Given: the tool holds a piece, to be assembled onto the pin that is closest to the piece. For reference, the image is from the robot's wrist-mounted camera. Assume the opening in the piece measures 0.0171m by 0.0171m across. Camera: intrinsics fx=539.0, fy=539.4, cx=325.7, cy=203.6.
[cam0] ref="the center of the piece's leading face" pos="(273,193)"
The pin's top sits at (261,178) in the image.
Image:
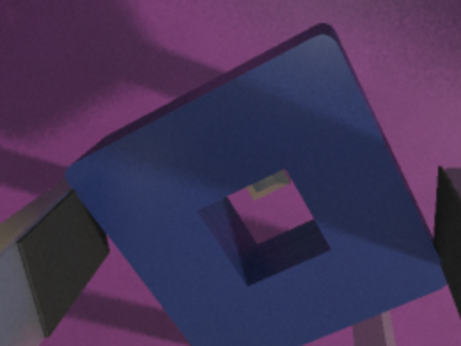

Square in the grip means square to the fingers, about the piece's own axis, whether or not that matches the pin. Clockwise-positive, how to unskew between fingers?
+25°

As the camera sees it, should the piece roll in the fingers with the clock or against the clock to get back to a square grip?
with the clock

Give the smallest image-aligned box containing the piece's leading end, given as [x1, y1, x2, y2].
[96, 17, 436, 329]

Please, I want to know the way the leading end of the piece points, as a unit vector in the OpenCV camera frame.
[0.00, -0.42, 0.91]

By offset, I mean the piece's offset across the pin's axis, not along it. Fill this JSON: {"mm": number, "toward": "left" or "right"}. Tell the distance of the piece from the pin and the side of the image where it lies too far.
{"mm": 3.2, "toward": "right"}

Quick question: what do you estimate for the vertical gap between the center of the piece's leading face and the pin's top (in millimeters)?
6.2 mm

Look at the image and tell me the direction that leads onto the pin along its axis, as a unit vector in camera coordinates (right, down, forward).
[0.00, -0.42, 0.91]

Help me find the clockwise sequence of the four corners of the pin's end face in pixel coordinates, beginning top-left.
(244,173), (265,163), (277,183), (256,192)

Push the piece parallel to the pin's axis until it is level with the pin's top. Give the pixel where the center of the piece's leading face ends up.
(275,181)

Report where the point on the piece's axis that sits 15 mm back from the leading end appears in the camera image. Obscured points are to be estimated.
(265,228)

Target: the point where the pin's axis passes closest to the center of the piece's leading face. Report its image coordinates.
(257,190)

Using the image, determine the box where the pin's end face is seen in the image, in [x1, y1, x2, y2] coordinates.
[244, 163, 277, 192]

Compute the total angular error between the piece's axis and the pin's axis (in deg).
0°
